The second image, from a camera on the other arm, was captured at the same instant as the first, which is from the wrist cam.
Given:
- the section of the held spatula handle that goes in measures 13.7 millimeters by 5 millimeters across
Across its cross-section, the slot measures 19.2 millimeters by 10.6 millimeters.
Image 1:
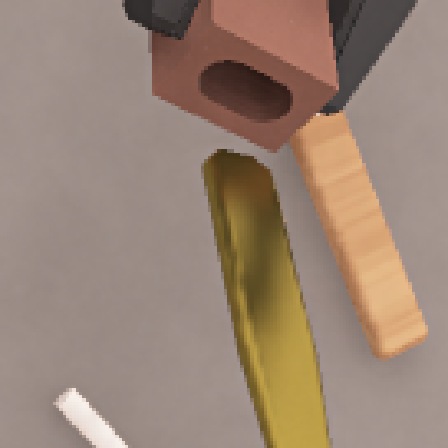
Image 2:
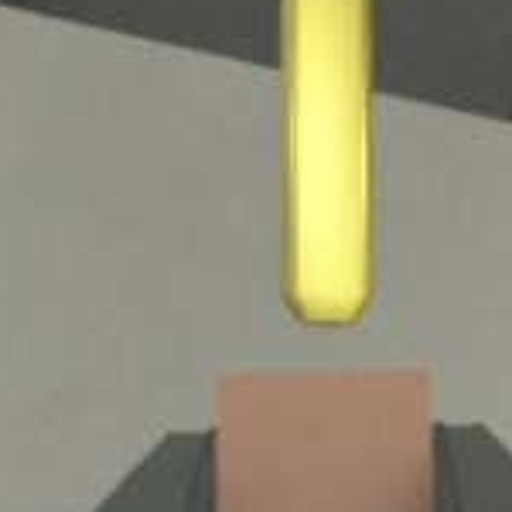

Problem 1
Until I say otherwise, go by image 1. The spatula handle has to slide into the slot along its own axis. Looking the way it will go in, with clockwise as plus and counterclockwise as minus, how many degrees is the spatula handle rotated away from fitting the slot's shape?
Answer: -13°
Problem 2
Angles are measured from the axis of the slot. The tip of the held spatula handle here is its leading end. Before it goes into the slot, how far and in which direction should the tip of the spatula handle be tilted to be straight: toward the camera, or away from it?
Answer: 8° toward the camera
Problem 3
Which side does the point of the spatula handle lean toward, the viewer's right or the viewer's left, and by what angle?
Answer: The viewer's left, 5°
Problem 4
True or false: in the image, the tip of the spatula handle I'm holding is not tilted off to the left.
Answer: False
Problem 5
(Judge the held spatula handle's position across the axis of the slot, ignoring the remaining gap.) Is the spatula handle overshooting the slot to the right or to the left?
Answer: left
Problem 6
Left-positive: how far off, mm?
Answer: 3.1 mm
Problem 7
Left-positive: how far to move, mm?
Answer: -3.1 mm
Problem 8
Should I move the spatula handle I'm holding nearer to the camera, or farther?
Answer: I should move it nearer.
